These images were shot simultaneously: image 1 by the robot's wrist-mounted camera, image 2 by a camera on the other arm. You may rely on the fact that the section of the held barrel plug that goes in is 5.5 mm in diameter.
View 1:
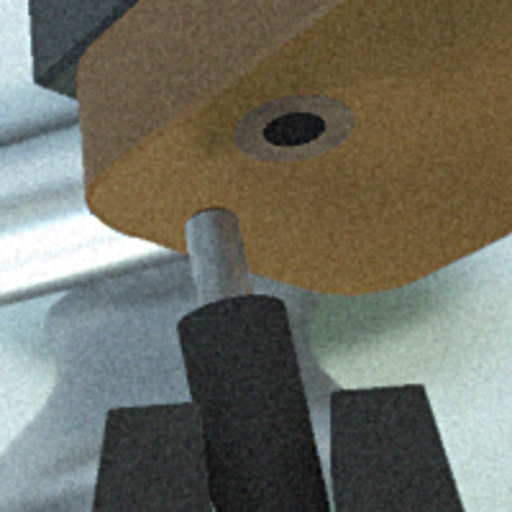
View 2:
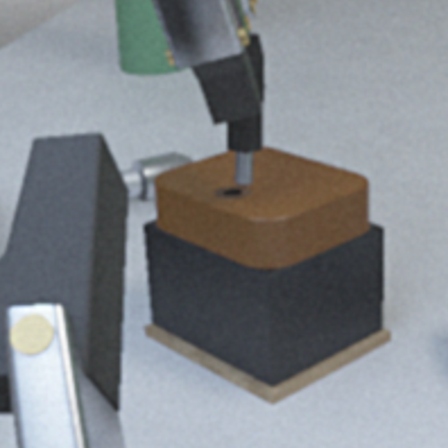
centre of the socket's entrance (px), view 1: [294, 129]
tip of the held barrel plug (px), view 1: [209, 215]
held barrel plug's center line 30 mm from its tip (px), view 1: [270, 503]
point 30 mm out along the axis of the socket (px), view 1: [330, 420]
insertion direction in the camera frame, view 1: [-0.09, -0.96, 0.27]
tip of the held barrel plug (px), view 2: [243, 184]
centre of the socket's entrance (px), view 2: [232, 192]
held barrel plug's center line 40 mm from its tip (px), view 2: [246, 51]
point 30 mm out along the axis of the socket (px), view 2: [228, 98]
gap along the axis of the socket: 5.9 mm
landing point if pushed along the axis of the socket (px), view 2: [244, 203]
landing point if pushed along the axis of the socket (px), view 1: [203, 162]

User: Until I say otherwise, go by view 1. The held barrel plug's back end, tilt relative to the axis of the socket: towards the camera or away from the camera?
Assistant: away

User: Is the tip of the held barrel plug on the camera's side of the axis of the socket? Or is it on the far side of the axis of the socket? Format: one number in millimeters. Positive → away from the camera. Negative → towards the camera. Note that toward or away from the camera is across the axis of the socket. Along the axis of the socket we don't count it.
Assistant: 4.0

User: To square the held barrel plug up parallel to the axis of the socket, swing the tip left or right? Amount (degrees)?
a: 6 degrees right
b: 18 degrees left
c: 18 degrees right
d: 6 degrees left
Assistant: a

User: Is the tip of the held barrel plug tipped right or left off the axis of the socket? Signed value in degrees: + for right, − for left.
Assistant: -6
